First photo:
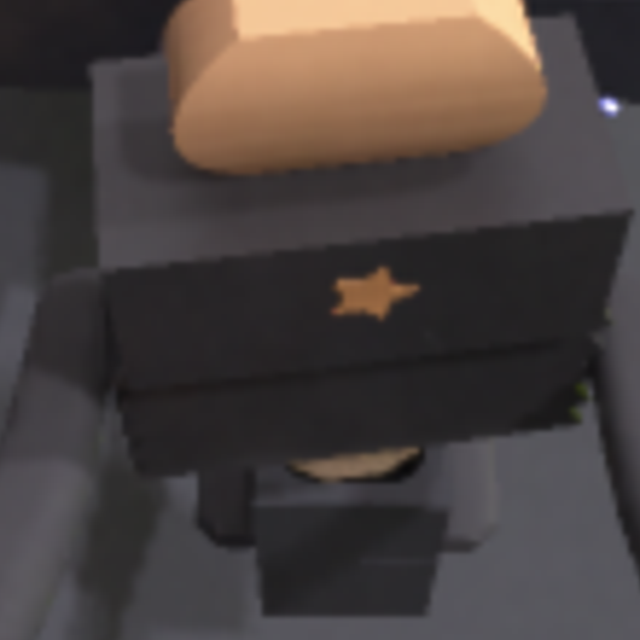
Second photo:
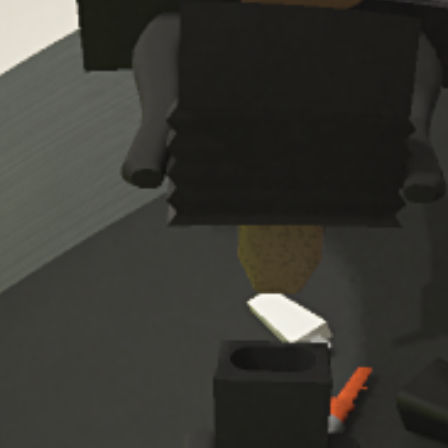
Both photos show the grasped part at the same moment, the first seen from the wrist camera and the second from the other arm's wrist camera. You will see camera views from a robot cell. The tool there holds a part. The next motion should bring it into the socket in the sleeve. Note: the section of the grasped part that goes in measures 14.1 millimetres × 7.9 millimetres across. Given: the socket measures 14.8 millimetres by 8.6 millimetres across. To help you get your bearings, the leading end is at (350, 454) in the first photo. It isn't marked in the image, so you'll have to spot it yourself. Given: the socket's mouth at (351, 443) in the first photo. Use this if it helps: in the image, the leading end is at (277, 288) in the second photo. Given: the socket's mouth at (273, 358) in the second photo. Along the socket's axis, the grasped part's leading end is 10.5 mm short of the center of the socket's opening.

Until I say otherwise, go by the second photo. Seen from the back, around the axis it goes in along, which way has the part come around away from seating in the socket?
Counterclockwise
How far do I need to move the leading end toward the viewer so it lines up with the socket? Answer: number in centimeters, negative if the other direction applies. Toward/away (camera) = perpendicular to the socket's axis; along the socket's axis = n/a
+0.61
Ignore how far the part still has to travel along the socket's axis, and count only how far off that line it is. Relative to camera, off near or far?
Far
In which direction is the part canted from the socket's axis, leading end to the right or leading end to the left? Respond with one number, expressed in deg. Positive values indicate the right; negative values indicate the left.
-1.4
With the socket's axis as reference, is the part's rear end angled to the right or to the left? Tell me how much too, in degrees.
right, 1.4 deg
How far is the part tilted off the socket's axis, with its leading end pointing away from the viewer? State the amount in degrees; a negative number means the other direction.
+1.0
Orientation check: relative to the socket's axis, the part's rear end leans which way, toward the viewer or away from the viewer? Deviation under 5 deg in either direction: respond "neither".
neither
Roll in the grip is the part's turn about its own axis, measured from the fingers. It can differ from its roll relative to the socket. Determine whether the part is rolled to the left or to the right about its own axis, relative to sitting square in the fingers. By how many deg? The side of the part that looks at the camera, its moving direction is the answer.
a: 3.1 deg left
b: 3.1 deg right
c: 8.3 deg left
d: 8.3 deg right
d
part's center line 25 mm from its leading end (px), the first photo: (350, 312)
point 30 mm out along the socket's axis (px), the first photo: (361, 287)
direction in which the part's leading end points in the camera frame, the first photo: [-0.04, 0.60, 0.80]
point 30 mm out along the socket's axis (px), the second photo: (278, 187)
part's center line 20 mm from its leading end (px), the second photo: (284, 175)
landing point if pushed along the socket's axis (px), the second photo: (276, 341)
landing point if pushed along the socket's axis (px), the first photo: (347, 499)
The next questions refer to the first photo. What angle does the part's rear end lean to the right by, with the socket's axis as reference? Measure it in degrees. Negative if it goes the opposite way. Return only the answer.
-1.5
